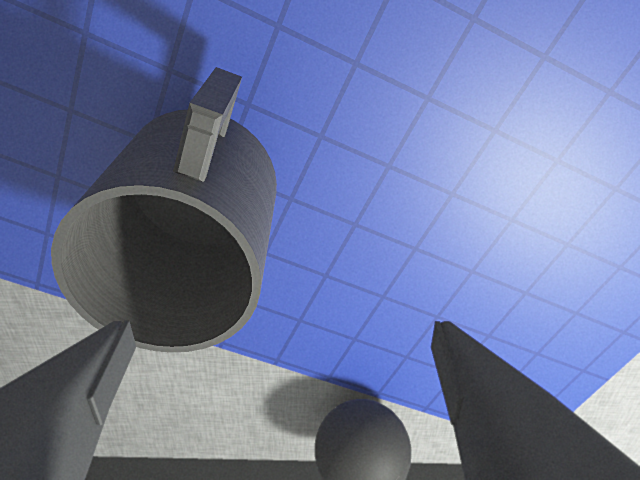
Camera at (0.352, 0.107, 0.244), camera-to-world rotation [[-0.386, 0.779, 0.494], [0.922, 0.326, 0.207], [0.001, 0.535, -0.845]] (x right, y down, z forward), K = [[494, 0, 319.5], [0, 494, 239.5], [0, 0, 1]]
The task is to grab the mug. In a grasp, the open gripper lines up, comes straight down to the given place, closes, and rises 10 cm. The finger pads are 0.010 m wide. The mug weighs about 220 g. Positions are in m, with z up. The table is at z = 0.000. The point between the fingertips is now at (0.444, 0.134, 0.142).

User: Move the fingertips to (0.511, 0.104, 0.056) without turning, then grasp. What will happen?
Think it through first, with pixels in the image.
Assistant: Open fingertips: (99, 287) and (272, 287)
Their height above the table: 0.056 m
Way in: clear.
The fingers overlap it by 0.030 m from their tips.
Width at the pads: 0.068 m
Once gripped, the pads press on it about 20° from head-on.
Weight: about 220 g
Center of mass: (189, 206), 0.034 m horizontally from the middle of where it's gripped
The pads can hold that.
Answer: It's held firmly, and lifts cleanly.
